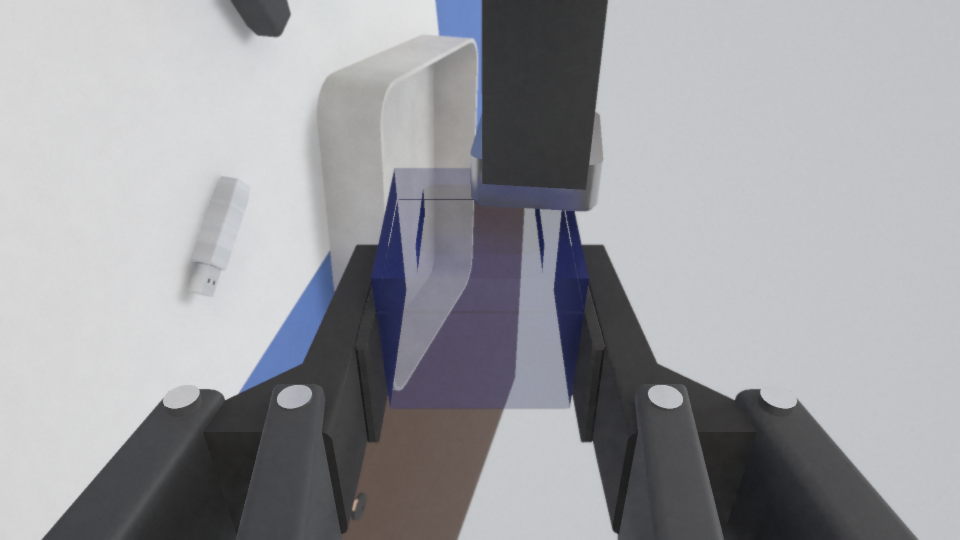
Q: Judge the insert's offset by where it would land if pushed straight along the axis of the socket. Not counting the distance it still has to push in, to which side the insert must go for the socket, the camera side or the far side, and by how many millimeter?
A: To the camera side, 5.1 mm.
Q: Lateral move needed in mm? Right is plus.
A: -10.0 mm
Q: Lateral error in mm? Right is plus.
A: 10.0 mm
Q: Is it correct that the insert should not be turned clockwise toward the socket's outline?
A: Yes
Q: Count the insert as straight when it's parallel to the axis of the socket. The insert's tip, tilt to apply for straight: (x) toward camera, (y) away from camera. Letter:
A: y
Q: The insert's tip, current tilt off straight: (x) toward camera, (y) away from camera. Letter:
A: x
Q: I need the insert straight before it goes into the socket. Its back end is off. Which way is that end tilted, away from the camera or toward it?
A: Away from the camera.
